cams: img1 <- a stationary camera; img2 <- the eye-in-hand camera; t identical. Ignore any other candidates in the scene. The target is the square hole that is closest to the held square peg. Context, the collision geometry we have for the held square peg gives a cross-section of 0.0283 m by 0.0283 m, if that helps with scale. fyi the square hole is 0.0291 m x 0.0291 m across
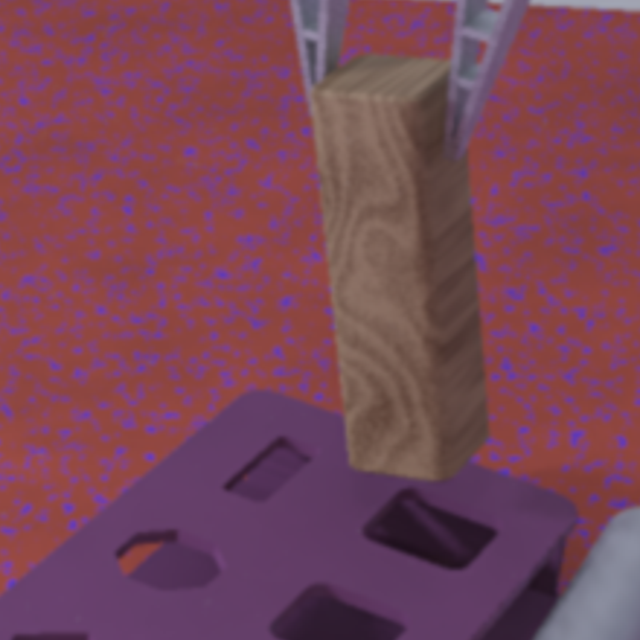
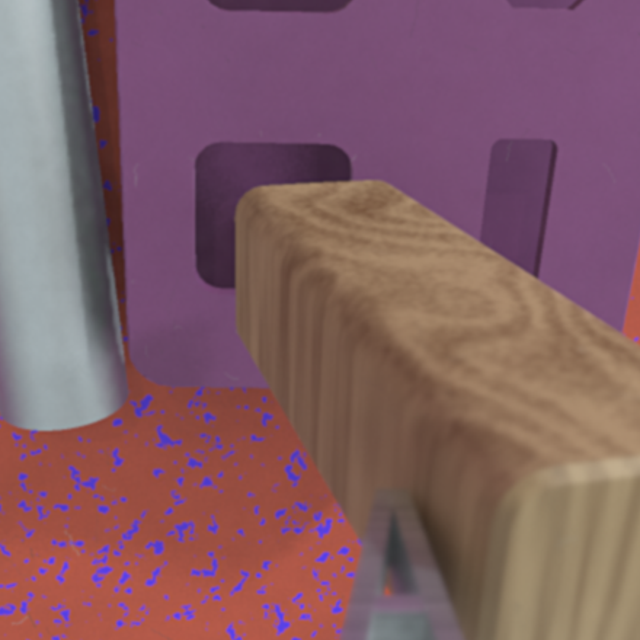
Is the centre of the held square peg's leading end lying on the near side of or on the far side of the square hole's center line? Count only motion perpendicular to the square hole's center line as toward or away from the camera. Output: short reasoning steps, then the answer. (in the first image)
The first image: tip at (420, 453), square hole at (433, 528)
The second image: tip at (315, 264), square hole at (271, 221)
Let g be the gap along the axis, d the offset away from the first image's camera, and s the offset to the right in the first image
s ≈ -5.7 mm
In the first image it looks 17.7 mm out along the axis: 0.84 g + 0.54 d = 17.7
In the second image it looks 7.8 mm out along the axis: 0.26 g + 0.93 d + 0.25 s = 7.8
Solving: g = 17.9 mm, d = 4.9 mm
Answer: far side
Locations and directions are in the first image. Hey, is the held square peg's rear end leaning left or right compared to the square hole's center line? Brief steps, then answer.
Tip at (420, 453)
50 mm back along its center line: (403, 263)
If it were straight, that would be at (446, 273)
The difference has a component of 44.4 px left
At about 4.26 px/mm, that's 44.4 / 4.26 = 10.4 mm
Its rear end leans asin(10.4 / 50) = 12° that way, so its tip points right
Answer: left
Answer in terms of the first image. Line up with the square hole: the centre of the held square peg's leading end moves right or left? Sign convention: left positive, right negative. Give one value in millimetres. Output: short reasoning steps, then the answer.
Tip at (420, 453), square hole at (433, 528)
Gap along the axis ≈ 18.0 mm
Pushed straight in, it lands at (411, 514)
Its miss has a component of 23.0 px left
Scale that way ≈ 4.04 px/mm
Offset = 23.0 / 4.04 = 5.7 mm
Answer: -5.7
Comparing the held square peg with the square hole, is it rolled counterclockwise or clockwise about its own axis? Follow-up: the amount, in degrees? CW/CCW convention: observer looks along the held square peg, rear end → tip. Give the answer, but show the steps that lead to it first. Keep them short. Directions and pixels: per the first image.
Across its tip, its midline runs from (372, 446) to (469, 459)
Matched to the square hole, that would run from (373, 446) to (469, 460)
So it's rolled about 1° counterclockwise
Answer: counterclockwise, 1°
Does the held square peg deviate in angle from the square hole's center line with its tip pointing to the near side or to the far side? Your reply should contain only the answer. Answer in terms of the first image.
near side
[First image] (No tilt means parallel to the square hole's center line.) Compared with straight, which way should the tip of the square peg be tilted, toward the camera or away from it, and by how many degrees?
Away from the camera, 4°
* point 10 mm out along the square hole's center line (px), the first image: (438, 494)
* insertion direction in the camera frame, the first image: [-0.15, 0.82, 0.54]
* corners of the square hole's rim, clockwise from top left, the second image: (193, 141), (354, 144), (345, 296), (194, 294)
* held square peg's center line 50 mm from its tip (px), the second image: (427, 382)
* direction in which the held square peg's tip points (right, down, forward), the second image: [-0.22, -0.42, 0.88]
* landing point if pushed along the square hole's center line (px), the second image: (308, 234)
